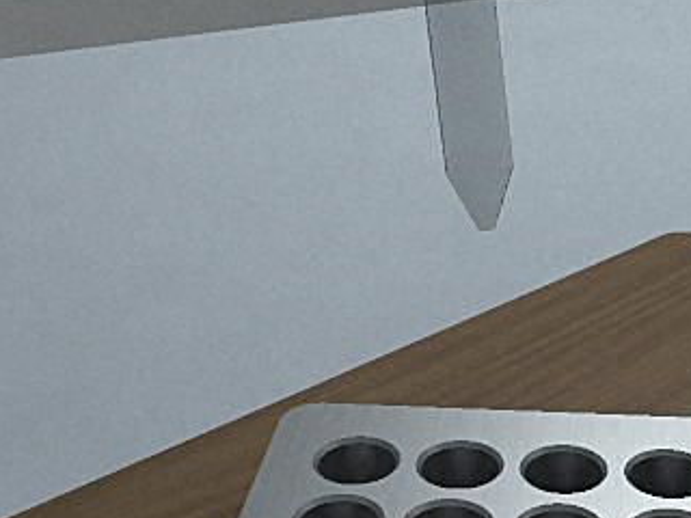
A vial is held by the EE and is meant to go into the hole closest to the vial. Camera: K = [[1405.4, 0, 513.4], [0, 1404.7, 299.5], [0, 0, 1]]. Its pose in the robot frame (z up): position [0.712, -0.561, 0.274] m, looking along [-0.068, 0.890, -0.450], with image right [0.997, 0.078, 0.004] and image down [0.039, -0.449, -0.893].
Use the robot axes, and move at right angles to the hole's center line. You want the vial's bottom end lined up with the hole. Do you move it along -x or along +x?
-x
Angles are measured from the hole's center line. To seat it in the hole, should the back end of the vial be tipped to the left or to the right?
right
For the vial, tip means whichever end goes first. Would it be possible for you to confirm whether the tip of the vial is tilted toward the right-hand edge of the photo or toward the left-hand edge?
It is tilted toward the right-hand edge.
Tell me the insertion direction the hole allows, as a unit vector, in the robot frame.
[0.00, 0.00, -1.00]
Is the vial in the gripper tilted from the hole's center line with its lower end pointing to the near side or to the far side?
near side
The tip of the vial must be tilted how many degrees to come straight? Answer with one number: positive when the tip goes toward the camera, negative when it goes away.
-7.9°
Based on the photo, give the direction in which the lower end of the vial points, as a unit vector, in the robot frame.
[0.12, -0.12, -0.99]
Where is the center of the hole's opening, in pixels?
(459, 464)
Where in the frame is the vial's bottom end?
(486, 228)
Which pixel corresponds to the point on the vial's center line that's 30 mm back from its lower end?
(467, 62)
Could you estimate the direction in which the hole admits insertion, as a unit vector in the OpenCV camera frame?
[0.00, 0.89, 0.45]
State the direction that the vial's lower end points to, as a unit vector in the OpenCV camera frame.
[0.11, 0.94, 0.33]
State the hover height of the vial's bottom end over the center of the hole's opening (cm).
5.03 cm
